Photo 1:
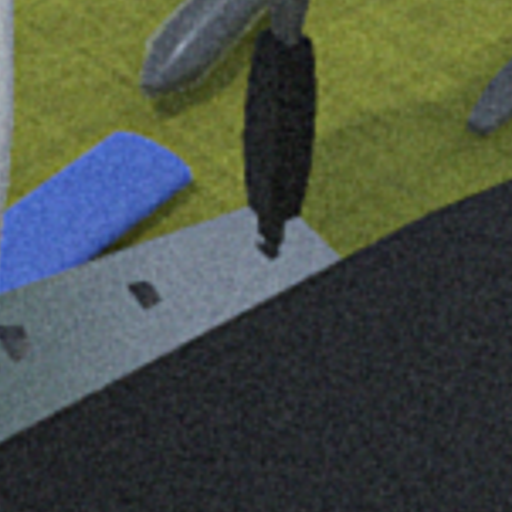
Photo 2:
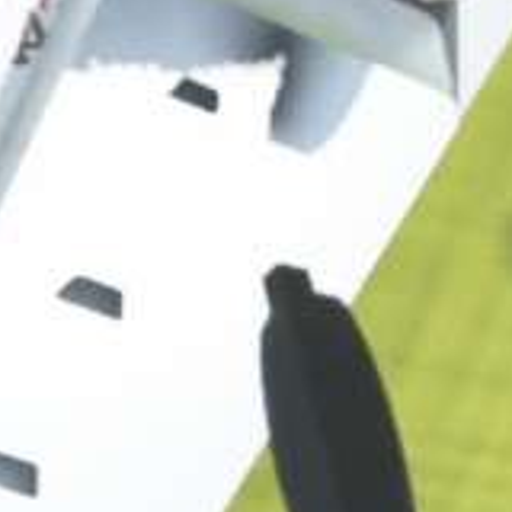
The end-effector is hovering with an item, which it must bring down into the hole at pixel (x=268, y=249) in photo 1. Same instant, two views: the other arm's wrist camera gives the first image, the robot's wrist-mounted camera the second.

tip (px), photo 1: (271, 239)
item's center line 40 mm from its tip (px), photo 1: (285, 24)
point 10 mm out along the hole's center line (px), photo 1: (268, 197)
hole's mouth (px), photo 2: (196, 94)
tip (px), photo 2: (288, 273)
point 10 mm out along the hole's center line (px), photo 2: (201, 158)
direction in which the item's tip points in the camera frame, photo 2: [-0.14, -0.76, 0.63]
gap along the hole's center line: 11.8 mm
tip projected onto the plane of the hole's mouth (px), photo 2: (279, 196)
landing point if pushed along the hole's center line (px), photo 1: (272, 302)

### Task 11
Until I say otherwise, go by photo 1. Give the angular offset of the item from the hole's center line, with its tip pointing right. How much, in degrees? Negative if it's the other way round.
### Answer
-3

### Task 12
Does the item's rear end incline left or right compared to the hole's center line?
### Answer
right

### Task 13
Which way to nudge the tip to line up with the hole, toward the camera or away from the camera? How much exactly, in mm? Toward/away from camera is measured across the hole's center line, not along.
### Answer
away, 12.2 mm

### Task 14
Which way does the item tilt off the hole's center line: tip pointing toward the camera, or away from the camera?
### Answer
away

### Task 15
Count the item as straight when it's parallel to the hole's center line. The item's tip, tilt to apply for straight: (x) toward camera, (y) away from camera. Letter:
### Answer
x

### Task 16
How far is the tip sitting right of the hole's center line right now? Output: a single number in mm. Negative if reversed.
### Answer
0.5

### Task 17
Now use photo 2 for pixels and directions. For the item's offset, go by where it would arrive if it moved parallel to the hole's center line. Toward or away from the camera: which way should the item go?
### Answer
Toward the camera
